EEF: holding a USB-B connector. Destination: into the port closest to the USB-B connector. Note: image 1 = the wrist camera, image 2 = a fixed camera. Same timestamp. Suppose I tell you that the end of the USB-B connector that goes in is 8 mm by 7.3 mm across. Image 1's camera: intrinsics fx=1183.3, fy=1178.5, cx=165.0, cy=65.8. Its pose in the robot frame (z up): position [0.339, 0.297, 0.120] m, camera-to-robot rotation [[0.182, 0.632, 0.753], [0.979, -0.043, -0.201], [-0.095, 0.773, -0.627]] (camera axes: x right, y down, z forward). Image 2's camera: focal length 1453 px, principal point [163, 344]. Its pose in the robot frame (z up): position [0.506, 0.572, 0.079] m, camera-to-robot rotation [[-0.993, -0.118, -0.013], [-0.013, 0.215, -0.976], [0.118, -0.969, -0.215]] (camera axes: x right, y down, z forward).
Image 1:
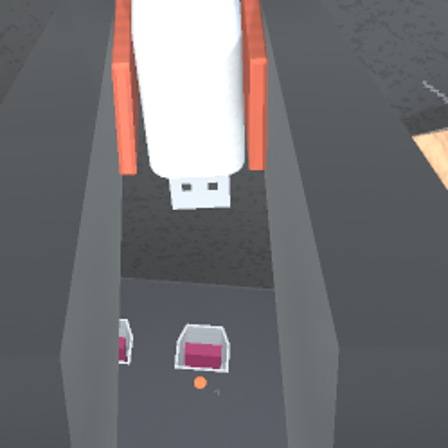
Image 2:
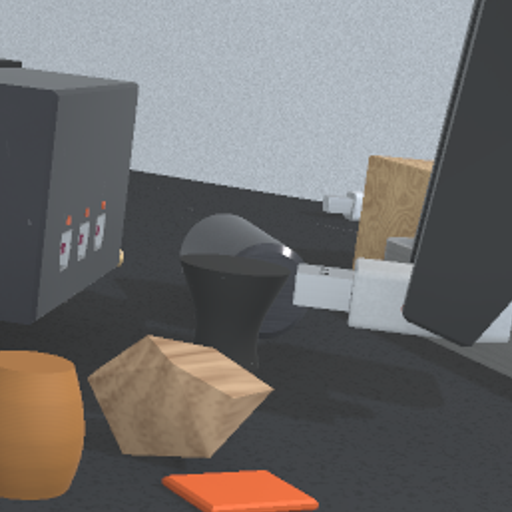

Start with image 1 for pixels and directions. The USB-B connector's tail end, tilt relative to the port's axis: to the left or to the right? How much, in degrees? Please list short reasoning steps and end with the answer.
Tip at [200, 186]
30 mm back along its center line: [189, 52]
If it were straight, that would be at [202, 50]
The difference has a component of 12.9 px to the left
At about 8.27 px/mm, that's 12.9 / 8.27 = 1.6 mm
Its tail end leans asin(1.6 / 30) = 3° that way, so its tip points to the right
Final answer: 3 deg left
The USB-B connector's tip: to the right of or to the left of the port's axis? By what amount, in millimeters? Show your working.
Tip at [200, 186], port at [203, 347]
Gap along the axis ≈ 50.6 mm
Pushed straight in, it lands at [198, 346]
Its miss has a component of 4.5 px to the left
Scale that way ≈ 5.76 px/mm
Offset = 4.5 / 5.76 = 0.8 mm
Final answer: 0.8 mm left
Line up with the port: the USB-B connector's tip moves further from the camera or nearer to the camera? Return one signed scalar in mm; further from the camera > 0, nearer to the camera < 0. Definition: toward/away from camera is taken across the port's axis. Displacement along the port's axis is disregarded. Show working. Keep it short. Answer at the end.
Image 1: tip at [200, 186], port at [203, 347]
Image 2: tip at [295, 284], port at [65, 250]
Let g be the gap along the axis, d the offset away from image 1's camera, and s the offset to the right in image 1
s ≈ -0.8 mm
In image 1 it looks 22.1 mm out along the axis: 0.43 g + 0.9 d = 22.1
In image 2 it looks 49.4 mm out along the axis: 0.97 g + 0.05 d - 0.22 s = 49.4
Solving: g = 50.7 mm, d = 0.3 mm
Final answer: -0.3
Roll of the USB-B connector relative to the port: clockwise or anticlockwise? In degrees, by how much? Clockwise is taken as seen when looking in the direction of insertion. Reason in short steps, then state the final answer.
Across its tip, its midline runs from [172, 188] to [229, 185]
Matched to the port, that would run from [172, 185] to [229, 188]
So it's rolled about 6° anticlockwise
Final answer: 6 deg anticlockwise
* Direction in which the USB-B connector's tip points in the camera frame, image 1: [0.07, 0.62, 0.78]
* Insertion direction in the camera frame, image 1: [0.02, 0.63, 0.78]
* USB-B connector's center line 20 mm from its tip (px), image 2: [389, 296]
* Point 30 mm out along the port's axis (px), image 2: [200, 270]
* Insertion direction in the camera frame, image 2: [-0.98, -0.15, 0.15]
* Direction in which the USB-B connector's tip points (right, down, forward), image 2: [-0.99, -0.13, 0.10]
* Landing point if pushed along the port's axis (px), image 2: [65, 250]
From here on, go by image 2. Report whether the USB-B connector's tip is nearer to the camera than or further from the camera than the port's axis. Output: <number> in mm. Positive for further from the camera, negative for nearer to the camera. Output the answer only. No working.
0.8
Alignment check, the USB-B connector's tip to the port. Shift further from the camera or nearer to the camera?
Nearer
